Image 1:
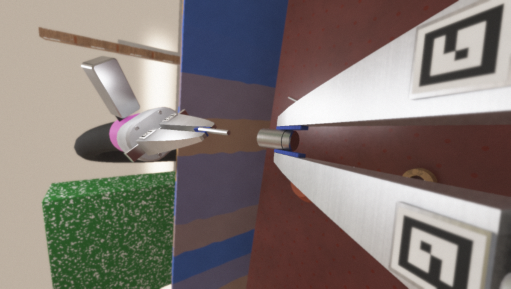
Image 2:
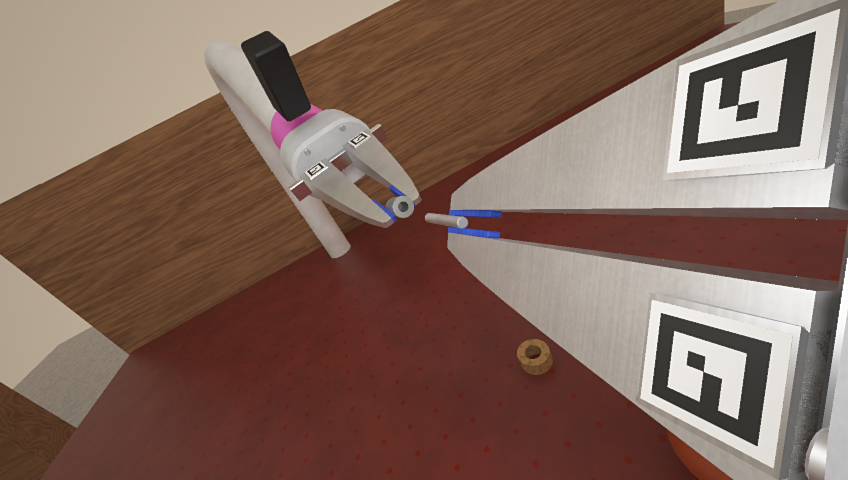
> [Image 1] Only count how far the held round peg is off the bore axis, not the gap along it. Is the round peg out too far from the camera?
Yes
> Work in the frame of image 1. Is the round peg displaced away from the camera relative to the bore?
Yes
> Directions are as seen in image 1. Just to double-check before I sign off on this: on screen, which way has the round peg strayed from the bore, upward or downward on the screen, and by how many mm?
Upward, 1 mm
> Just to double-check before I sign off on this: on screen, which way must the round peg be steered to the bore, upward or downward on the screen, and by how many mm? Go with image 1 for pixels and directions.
Downward, 1 mm
